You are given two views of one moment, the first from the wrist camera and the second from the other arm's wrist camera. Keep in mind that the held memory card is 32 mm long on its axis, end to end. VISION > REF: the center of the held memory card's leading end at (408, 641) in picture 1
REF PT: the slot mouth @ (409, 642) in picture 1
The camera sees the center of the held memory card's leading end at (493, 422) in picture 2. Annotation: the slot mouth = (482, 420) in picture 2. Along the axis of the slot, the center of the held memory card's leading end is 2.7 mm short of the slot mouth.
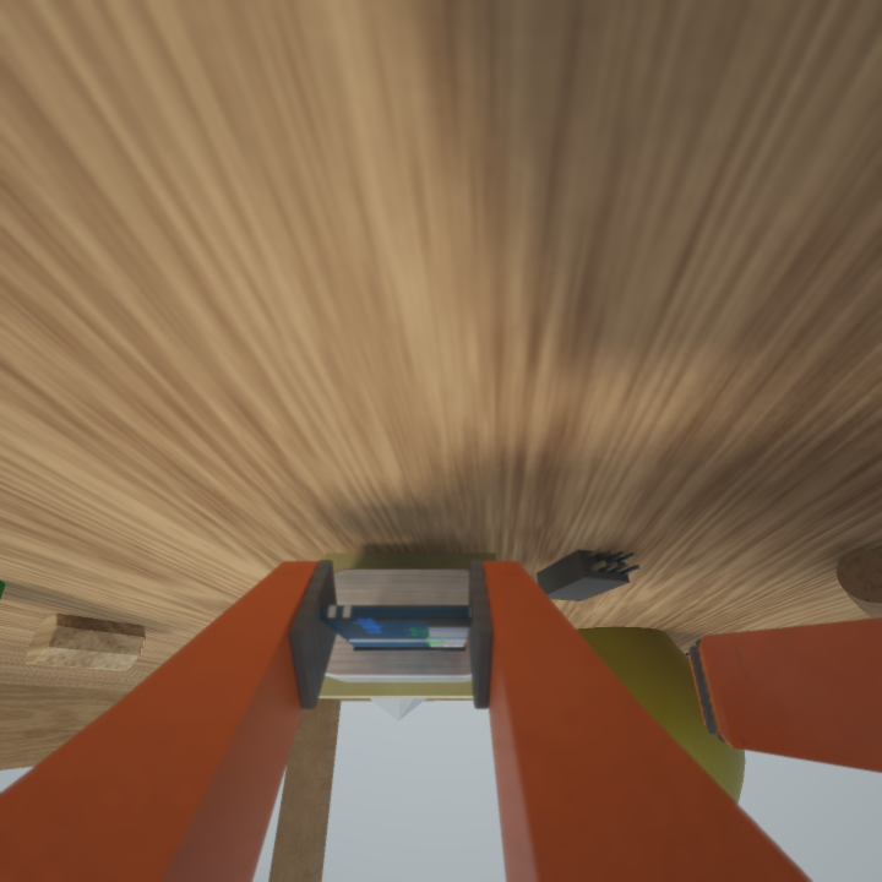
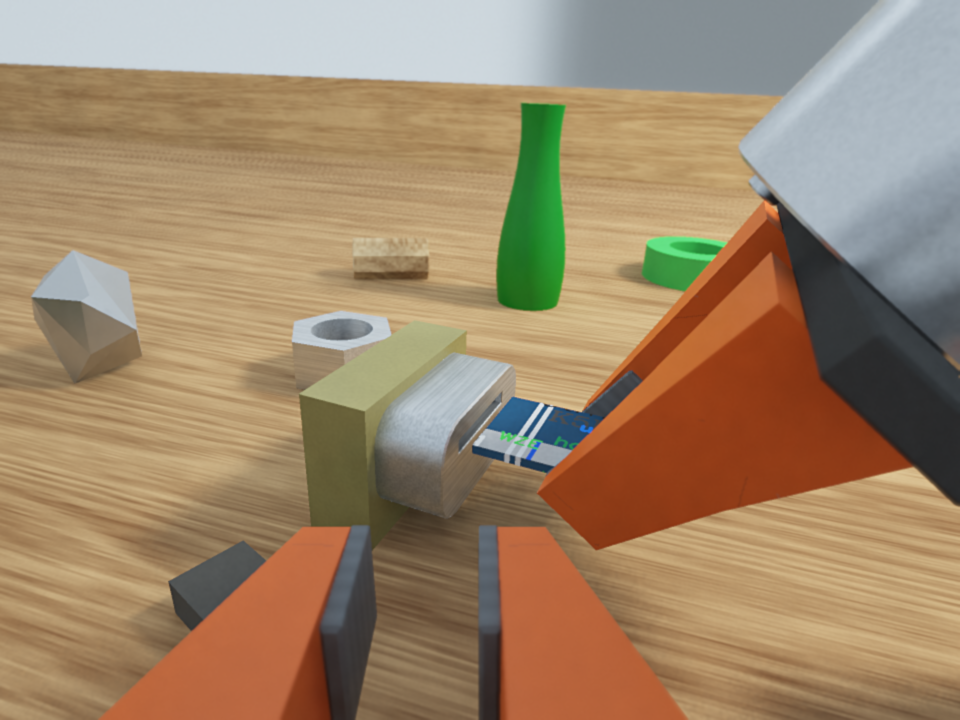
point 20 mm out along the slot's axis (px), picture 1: (403, 627)
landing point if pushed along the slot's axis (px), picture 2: (482, 419)
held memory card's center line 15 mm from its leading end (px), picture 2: (558, 438)

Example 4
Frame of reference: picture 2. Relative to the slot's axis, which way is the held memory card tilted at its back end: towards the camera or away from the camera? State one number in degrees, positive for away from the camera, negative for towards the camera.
0
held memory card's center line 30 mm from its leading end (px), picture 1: (397, 614)
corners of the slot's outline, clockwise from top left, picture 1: (354, 635), (465, 635), (465, 650), (353, 650)
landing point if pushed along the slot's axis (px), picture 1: (409, 643)
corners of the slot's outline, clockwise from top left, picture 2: (502, 391), (501, 402), (458, 453), (459, 440)
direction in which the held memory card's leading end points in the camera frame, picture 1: [0.00, 0.54, 0.84]
